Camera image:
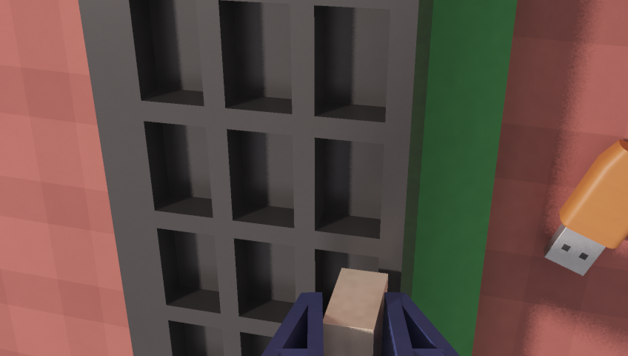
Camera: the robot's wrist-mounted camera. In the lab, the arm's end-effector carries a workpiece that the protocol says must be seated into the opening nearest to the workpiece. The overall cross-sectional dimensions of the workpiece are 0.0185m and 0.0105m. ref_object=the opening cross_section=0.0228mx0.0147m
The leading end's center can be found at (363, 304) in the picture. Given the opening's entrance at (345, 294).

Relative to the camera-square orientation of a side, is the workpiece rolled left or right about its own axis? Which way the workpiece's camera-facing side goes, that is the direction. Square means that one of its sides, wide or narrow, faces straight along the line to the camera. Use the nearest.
Left
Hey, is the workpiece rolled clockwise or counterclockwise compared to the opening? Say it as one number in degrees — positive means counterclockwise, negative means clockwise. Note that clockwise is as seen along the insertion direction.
0
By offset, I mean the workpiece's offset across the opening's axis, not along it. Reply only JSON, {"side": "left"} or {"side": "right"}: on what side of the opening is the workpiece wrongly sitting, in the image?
{"side": "right"}
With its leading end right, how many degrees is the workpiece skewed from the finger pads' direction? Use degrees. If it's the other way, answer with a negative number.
13
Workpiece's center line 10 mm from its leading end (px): (355, 332)
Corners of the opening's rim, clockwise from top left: (314, 248), (378, 257), (375, 337), (315, 328)
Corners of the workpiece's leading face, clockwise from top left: (341, 267), (388, 273), (385, 340), (340, 333)
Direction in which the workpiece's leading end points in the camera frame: [0.23, -0.44, 0.87]
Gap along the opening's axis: 2.5 mm
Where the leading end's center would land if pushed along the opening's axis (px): (365, 298)
